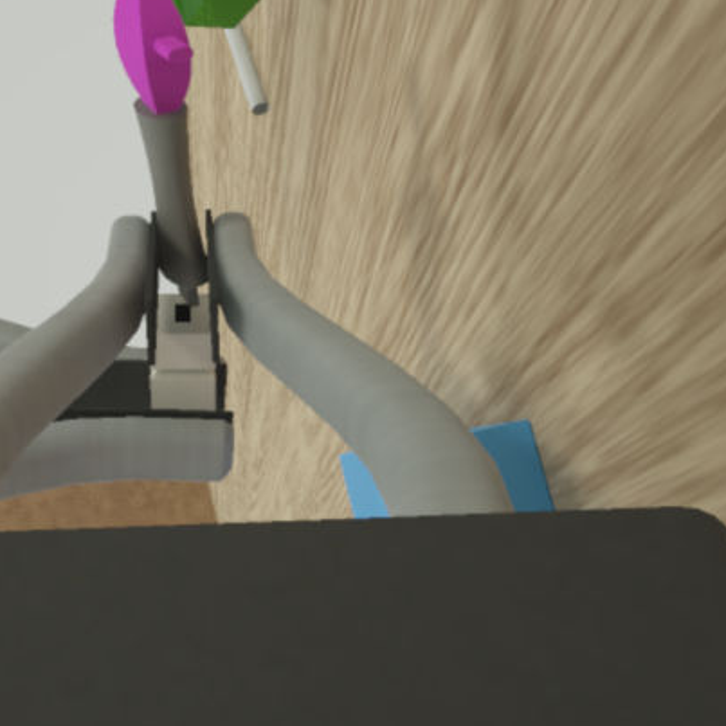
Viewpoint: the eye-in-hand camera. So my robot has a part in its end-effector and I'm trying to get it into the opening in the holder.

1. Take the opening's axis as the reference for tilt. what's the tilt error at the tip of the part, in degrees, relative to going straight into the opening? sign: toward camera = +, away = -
-4°

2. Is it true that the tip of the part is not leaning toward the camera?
Yes

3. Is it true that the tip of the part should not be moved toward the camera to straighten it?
No

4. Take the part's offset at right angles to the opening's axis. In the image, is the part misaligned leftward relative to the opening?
No

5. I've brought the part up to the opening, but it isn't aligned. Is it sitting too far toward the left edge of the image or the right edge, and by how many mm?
The right edge, 1.1 mm

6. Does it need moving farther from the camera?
No.

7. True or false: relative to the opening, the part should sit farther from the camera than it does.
False

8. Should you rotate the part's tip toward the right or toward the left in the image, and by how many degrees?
Toward the left, 7°

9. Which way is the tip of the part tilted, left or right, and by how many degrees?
Right, 7 degrees

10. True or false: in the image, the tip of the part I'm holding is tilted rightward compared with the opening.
True

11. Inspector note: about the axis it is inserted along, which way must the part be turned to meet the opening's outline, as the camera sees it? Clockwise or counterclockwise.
clockwise

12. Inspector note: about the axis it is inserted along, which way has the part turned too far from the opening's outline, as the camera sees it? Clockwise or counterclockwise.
counterclockwise

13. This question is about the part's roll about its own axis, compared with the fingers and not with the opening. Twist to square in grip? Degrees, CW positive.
+19°
